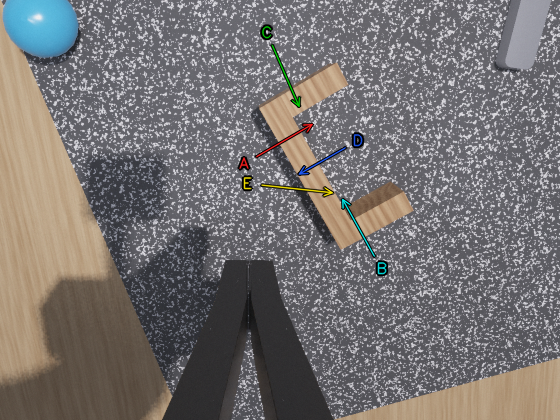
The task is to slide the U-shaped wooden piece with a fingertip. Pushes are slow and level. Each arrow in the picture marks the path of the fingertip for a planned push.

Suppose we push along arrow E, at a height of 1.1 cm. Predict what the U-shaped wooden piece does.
It slides, and turns counterclockwise by about 20° (seen from above).
